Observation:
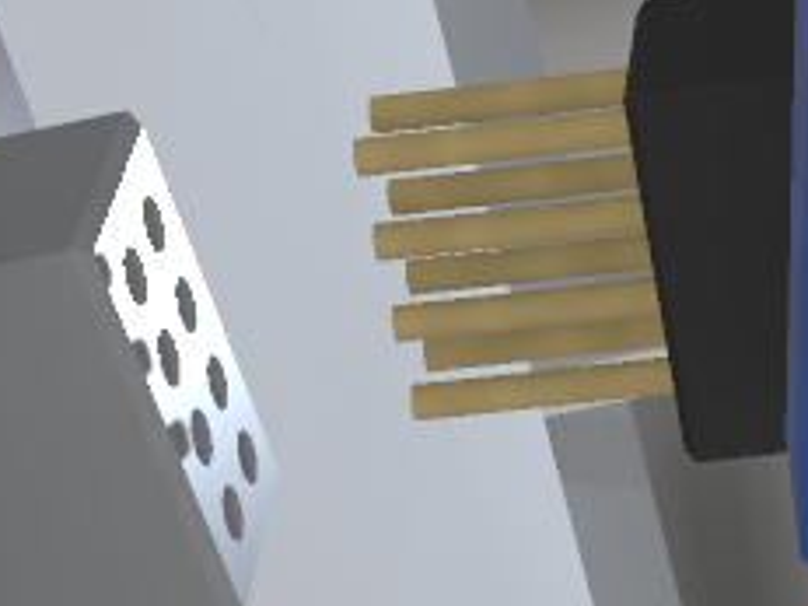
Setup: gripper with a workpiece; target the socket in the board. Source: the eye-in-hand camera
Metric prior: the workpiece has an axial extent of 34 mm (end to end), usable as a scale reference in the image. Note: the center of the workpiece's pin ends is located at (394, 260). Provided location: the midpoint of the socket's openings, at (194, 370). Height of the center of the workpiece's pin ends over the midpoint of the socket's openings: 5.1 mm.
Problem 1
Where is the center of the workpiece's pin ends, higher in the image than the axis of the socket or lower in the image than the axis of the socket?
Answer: Higher

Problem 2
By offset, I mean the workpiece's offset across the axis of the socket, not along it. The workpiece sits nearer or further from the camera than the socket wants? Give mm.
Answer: Further, 2.8 mm.

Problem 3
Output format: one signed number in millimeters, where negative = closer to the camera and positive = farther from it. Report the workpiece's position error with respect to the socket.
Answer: 2.8

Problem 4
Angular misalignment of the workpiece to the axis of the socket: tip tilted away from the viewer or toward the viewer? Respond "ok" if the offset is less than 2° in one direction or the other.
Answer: ok

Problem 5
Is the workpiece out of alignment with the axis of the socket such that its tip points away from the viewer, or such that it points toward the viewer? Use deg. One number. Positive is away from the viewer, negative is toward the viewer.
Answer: 0

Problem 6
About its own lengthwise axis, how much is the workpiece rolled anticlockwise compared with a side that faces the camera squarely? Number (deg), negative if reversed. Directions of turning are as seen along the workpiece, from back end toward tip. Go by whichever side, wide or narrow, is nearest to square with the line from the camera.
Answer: 28
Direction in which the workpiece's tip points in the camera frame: [-0.99, 0.11, 0.04]
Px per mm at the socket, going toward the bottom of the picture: 38.1
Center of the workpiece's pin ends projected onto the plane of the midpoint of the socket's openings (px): (212, 298)
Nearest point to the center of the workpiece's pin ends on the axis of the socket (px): (383, 331)
